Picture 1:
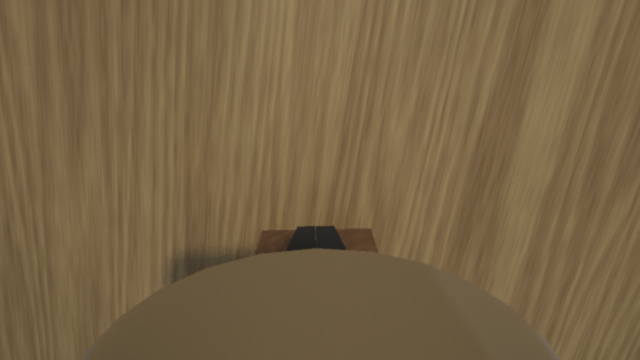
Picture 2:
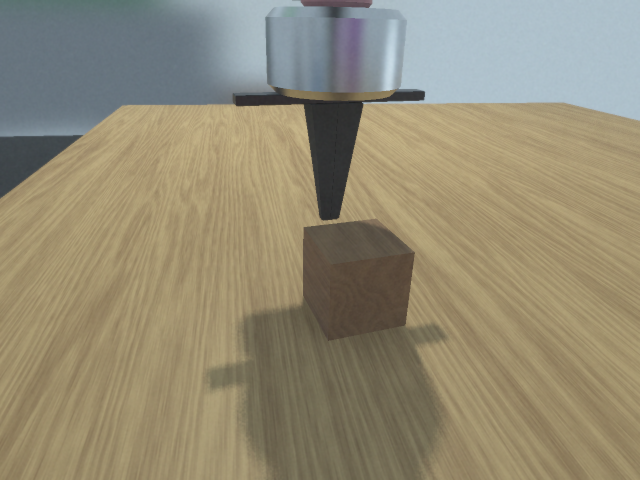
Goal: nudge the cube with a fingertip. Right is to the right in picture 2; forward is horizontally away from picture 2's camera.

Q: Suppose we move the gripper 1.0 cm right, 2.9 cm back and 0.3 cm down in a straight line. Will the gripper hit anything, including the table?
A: Yes
